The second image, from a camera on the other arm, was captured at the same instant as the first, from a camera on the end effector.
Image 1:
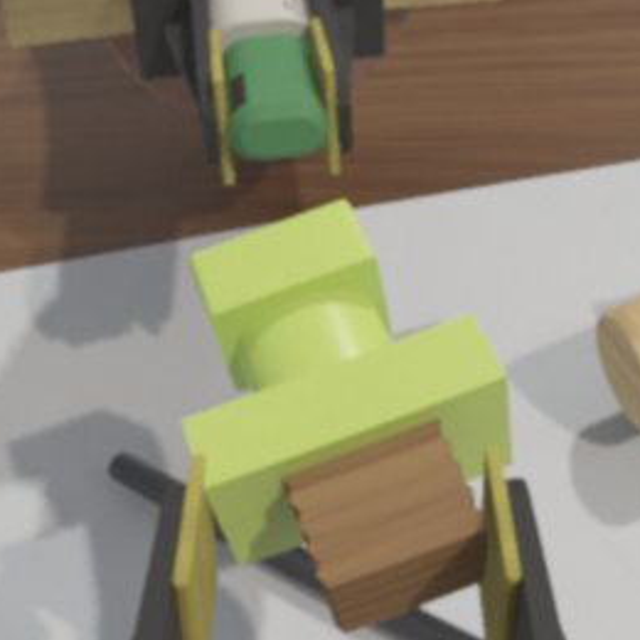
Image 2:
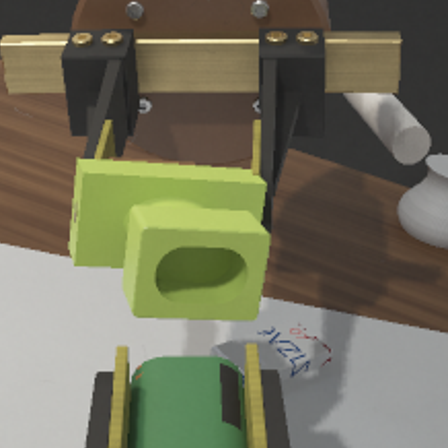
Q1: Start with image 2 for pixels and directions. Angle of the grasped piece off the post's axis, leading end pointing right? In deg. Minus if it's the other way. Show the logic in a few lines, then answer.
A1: Leading end at (201, 275)
50 mm back along its center line: (151, 192)
If it were straight, that would be at (196, 149)
The difference has a component of 46.6 px left
At about 4.49 px/mm, that's 46.6 / 4.49 = 10.4 mm
Its rear end leans asin(10.4 / 50) = 12° that way, so its leading end points right
Answer: 12
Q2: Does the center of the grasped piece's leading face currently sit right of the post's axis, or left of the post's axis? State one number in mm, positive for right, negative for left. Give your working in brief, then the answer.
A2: Leading end at (201, 275), post at (187, 375)
Gap along the axis ≈ 32.3 mm
Pushed straight on, it lands at (205, 394)
Its miss has a component of 18.4 px right
Scale that way ≈ 6.64 px/mm
Offset = 18.4 / 6.64 = 2.8 mm
Answer: 2.8
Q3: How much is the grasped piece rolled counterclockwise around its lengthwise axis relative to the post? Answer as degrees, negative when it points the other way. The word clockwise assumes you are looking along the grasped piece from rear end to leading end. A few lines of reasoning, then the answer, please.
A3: Across its leading end, its midline runs from (136, 272) to (264, 278)
Matched to the post, that would run from (136, 283) to (265, 268)
So it's rolled about 10° counterclockwise
Answer: 10
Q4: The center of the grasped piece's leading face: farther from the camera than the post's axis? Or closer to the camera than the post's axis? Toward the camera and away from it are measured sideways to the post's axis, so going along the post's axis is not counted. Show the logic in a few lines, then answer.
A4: Image 2: leading end at (201, 275), post at (187, 375)
Image 1: leading end at (278, 267), post at (279, 136)
Let g be the gap along the axis, d the offset away from image 2's camera, and s the offset to the right in image 2
s ≈ 2.8 mm
In image 2 it looks 17.5 mm out along the axis: 0.63 g - 0.77 d + 0.01 s = 17.5
In image 1 it looks 18.4 mm out along the axis: 0.47 g + 0.88 d - 0.08 s = 18.4
Solving: g = 32.4 mm, d = 3.8 mm
Answer: farther
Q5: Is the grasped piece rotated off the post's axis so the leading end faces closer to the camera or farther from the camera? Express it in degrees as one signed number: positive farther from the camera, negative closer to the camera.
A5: -11
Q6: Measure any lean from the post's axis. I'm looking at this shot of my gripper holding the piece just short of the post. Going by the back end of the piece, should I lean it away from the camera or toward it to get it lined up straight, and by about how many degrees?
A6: Toward the camera, 11°
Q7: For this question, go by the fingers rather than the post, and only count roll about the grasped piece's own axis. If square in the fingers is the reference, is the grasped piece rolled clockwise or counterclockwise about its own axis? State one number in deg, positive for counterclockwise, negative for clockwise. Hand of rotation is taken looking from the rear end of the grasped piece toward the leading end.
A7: 8
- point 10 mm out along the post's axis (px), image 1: (284, 166)
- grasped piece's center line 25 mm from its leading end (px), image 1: (334, 396)
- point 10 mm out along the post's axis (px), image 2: (186, 334)
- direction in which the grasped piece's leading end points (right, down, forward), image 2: [0.09, 0.32, -0.94]
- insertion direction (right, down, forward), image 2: [-0.10, 0.51, -0.85]
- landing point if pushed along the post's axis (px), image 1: (264, 158)
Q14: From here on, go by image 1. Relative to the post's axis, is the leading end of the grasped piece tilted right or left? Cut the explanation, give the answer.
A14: left
